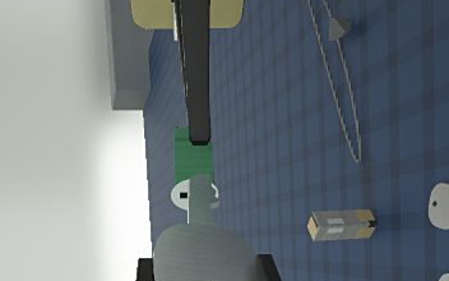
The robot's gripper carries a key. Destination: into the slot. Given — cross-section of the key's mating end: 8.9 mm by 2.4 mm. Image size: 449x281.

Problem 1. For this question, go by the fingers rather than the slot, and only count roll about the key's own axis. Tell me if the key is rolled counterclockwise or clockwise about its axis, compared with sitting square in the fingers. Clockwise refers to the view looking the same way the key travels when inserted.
clockwise
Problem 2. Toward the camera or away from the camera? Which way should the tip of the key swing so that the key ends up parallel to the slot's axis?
toward
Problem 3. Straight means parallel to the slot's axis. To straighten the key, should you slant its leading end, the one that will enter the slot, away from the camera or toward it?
toward
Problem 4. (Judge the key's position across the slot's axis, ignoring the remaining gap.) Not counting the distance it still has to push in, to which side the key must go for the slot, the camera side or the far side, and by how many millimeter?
To the far side, 12.2 mm.
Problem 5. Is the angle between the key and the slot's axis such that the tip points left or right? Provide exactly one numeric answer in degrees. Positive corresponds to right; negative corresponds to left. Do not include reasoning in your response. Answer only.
+2
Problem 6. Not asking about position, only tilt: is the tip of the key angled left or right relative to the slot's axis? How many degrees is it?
right, 2 degrees
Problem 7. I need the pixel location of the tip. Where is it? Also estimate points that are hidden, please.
(203, 176)
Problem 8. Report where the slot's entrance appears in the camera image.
(194, 195)
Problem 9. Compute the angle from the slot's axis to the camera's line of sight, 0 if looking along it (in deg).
49 degrees
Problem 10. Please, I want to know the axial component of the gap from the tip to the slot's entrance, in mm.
3.7 mm
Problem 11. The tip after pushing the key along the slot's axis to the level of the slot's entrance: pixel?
(202, 167)
